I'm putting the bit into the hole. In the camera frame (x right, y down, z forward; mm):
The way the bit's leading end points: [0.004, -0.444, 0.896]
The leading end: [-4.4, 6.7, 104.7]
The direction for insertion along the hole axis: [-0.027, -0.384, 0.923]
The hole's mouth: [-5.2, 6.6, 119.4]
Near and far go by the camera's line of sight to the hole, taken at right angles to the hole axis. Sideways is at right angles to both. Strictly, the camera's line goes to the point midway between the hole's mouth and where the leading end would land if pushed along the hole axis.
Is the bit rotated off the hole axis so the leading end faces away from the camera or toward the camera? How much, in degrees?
4° toward

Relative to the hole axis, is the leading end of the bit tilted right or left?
Right

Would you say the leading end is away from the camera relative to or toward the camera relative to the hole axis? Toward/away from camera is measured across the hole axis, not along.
Toward

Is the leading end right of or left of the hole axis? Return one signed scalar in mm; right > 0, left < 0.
0.2
